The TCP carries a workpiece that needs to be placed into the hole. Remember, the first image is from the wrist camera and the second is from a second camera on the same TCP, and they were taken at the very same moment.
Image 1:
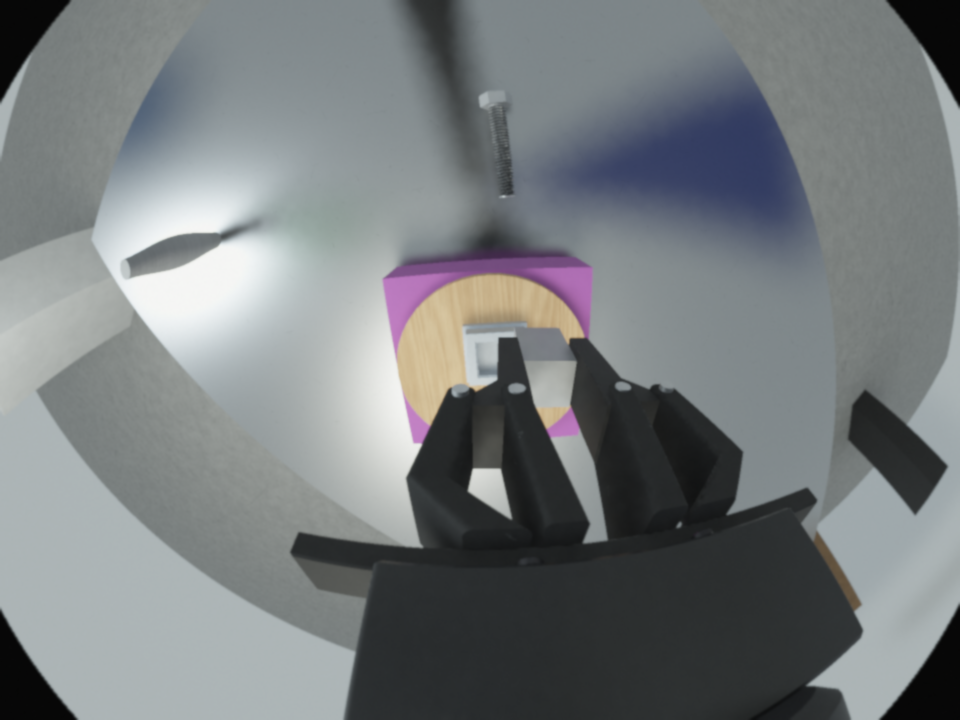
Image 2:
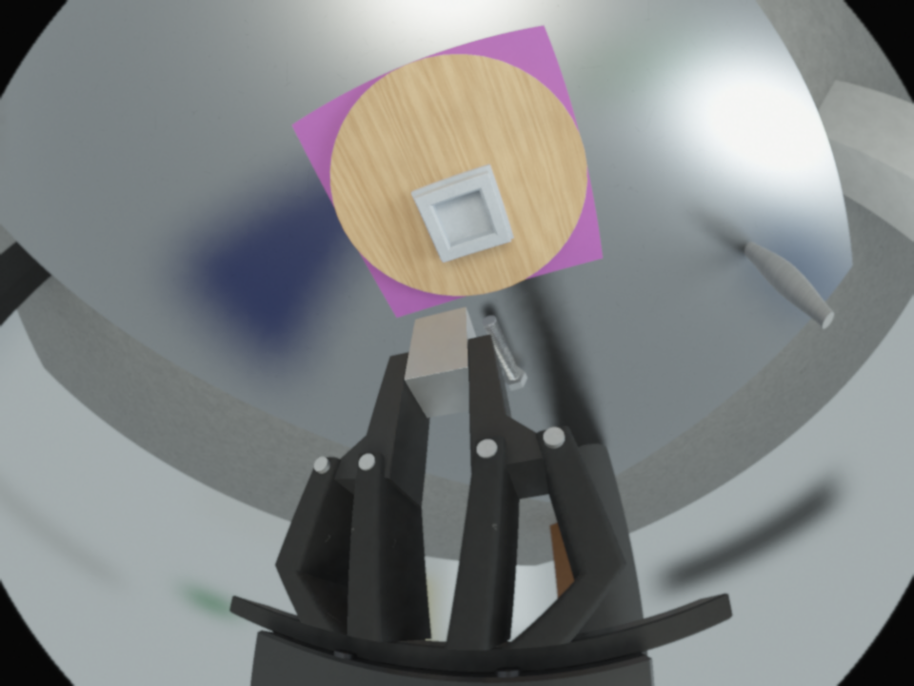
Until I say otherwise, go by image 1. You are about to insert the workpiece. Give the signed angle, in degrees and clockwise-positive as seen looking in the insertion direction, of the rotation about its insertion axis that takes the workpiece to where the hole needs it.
-3°

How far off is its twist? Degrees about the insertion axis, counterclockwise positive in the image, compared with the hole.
-3

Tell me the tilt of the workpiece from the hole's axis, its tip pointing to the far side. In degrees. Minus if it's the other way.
-1

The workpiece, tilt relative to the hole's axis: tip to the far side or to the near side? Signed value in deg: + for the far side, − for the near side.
-1

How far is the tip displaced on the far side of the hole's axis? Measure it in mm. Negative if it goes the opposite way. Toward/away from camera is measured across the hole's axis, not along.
-24

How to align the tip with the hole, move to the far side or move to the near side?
far side

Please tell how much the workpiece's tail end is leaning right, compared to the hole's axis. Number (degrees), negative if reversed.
-1
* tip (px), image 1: (535, 348)
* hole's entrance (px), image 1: (496, 359)
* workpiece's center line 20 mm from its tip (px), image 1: (542, 369)
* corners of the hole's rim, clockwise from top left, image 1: (476, 343), (514, 341), (515, 374), (479, 376)
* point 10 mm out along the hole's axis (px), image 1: (497, 367)
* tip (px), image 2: (448, 333)
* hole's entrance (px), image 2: (464, 220)
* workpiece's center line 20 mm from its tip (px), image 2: (446, 368)
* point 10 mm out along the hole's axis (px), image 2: (464, 227)
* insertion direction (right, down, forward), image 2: [0.02, -0.64, 0.77]
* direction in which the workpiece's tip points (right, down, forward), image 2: [0.01, -0.63, 0.78]
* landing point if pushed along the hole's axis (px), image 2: (451, 278)
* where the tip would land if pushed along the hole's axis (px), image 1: (523, 315)
